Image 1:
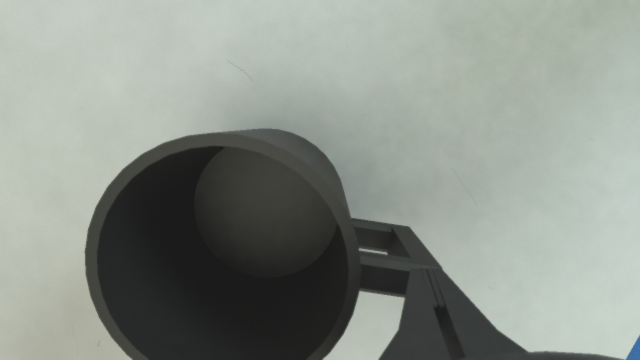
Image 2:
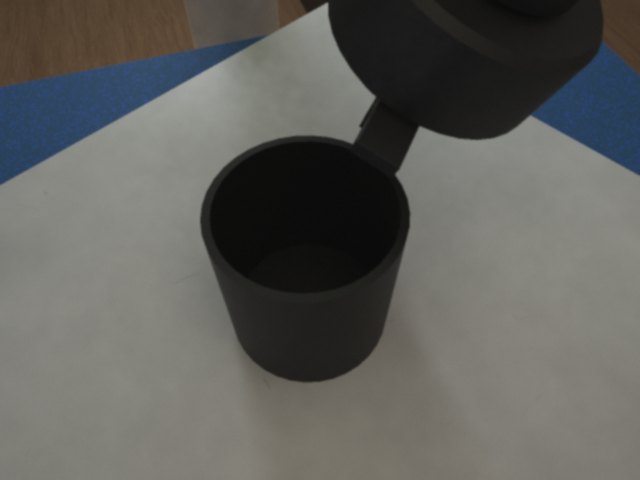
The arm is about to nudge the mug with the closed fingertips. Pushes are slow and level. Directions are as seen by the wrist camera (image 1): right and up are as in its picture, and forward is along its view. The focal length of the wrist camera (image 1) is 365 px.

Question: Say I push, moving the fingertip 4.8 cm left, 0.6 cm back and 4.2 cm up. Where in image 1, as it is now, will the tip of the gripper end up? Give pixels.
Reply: [262, 143]

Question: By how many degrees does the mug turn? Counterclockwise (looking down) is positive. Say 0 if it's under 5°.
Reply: 35

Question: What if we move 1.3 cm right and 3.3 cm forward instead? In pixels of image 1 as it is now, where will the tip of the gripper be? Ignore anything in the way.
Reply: [432, 258]

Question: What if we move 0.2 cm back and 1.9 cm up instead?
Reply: [425, 219]

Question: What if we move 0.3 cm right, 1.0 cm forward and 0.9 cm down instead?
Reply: [424, 299]

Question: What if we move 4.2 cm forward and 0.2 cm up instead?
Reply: [394, 248]
